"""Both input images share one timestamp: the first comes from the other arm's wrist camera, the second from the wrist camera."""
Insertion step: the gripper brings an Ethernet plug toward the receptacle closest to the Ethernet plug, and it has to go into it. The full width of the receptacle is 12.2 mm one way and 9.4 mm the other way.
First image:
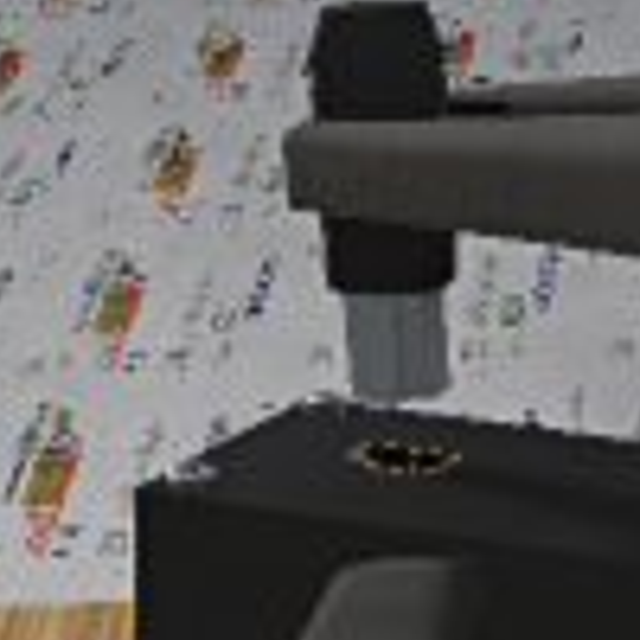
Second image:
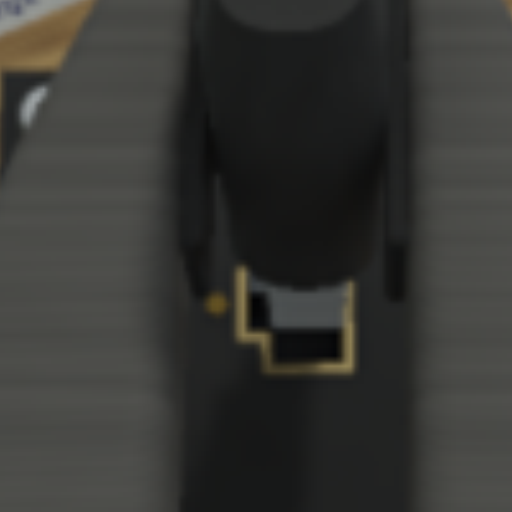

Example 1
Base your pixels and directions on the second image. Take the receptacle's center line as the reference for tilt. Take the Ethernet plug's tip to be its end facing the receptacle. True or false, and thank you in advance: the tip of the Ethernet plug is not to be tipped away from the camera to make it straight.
False
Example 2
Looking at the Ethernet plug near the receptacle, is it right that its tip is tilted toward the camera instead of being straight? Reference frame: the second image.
Yes
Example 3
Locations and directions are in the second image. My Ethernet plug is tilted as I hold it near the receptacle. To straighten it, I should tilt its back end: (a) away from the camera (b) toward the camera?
b
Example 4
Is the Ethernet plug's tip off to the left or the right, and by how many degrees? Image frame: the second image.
The right, 6.0°
